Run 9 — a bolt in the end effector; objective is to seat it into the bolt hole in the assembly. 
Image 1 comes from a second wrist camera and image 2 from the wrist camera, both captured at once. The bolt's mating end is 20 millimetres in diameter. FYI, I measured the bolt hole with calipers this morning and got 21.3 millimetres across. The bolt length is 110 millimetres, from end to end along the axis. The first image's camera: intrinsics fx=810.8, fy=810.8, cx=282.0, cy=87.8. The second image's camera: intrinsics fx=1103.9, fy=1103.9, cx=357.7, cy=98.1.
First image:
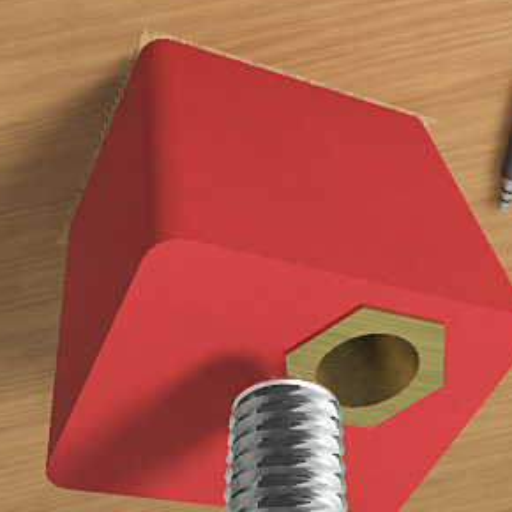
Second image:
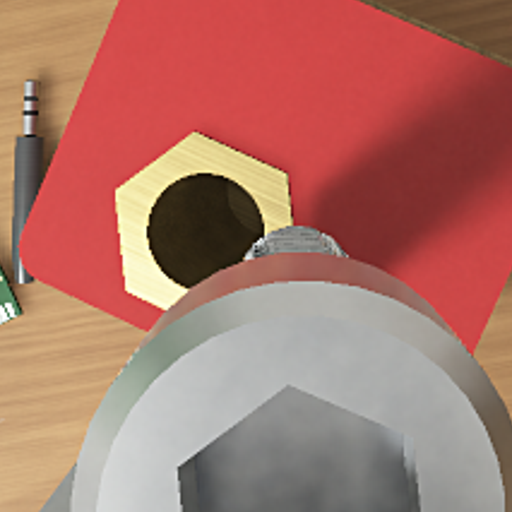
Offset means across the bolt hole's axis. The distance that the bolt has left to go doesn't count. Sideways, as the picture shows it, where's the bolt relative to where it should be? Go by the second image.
Too far right
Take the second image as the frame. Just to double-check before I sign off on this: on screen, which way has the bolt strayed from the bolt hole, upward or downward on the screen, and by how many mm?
Downward, 6.6 mm
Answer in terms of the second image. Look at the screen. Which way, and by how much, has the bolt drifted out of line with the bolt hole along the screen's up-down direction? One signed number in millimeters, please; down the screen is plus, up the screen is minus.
+6.6 mm
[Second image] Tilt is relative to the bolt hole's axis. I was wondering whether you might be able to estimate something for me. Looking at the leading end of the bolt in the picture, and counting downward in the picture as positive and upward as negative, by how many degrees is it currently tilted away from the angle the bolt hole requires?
+4°
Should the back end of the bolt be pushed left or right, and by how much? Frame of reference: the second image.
Left, 10°
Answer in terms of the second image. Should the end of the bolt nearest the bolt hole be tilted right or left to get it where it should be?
right
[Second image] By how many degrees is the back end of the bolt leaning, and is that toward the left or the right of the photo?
10°, toward the right.
